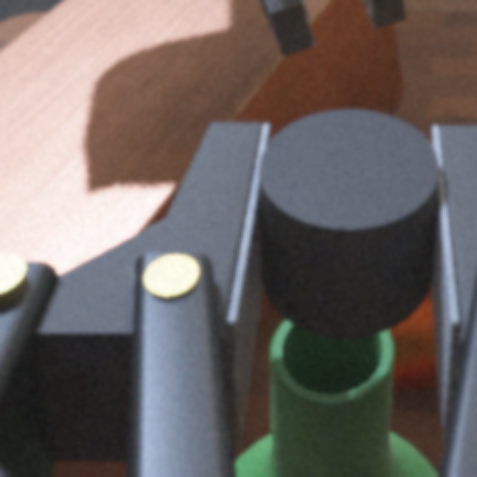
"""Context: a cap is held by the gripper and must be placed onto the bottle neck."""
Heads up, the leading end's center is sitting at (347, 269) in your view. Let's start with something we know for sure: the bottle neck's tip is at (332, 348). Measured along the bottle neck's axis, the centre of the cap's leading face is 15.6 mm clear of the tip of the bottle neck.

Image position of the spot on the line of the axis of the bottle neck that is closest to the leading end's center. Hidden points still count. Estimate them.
(334, 249)
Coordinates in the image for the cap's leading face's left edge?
(262, 270)
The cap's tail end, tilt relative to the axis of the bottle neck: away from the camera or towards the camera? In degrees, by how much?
Away, 1 degree
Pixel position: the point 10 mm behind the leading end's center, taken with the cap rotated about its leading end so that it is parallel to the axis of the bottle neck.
(349, 198)
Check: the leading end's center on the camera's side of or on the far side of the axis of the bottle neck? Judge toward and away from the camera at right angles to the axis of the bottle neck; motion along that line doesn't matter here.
Camera's side
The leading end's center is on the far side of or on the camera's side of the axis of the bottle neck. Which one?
Camera's side
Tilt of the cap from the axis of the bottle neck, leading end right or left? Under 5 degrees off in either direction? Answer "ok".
ok
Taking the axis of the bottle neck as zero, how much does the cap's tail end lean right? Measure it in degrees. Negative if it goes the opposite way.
0
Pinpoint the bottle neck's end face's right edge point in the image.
(394, 348)
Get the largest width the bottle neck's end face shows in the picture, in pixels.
124 px
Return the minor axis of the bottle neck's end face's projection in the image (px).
106 px
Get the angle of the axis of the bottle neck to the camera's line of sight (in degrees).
40 degrees
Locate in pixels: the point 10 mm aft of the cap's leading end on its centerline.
(349, 197)
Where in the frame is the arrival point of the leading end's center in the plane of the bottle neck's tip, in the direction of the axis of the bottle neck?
(345, 370)
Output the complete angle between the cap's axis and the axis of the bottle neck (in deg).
1 degree
